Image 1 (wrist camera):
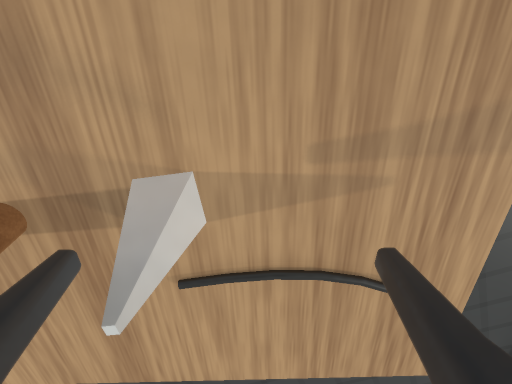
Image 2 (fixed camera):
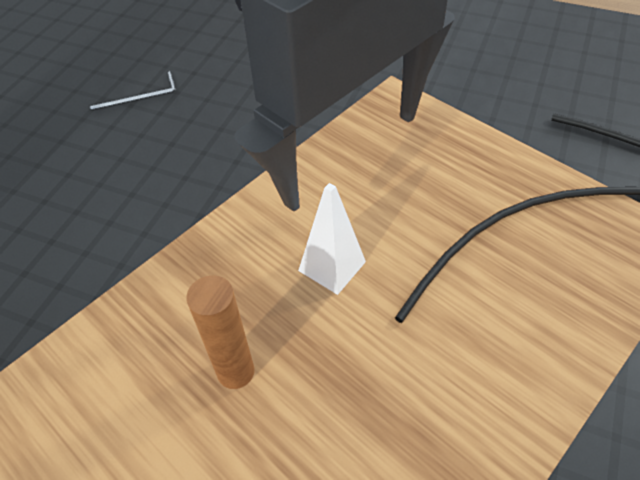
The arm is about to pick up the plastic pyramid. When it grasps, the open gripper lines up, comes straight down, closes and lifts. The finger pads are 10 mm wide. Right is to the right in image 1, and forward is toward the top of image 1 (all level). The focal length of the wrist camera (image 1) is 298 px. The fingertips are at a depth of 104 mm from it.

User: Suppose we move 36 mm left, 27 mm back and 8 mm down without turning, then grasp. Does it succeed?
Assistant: No

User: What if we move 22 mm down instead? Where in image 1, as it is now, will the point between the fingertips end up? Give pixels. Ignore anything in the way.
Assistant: (231, 220)

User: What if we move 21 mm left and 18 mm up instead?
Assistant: (151, 300)

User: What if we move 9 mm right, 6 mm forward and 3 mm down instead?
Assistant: (252, 240)

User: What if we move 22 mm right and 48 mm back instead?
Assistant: (284, 342)

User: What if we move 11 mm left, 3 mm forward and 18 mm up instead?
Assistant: (182, 293)

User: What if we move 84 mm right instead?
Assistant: (467, 257)

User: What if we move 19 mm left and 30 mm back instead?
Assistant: (184, 315)

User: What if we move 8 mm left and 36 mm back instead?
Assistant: (212, 325)
